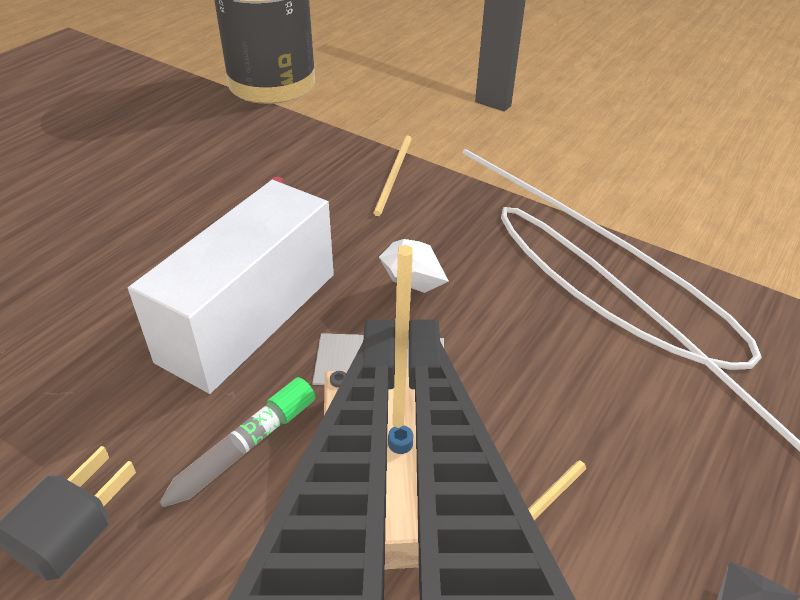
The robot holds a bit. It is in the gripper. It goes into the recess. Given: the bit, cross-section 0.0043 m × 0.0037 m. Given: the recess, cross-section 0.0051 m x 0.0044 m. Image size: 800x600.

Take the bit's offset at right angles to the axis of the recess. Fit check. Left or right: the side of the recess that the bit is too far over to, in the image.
Left
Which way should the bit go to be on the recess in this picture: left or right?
right
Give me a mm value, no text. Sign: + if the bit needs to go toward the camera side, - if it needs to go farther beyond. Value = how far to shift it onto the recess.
-0.8
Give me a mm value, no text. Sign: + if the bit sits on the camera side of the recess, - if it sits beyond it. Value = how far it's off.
0.8
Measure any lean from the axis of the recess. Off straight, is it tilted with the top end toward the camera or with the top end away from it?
Top toward
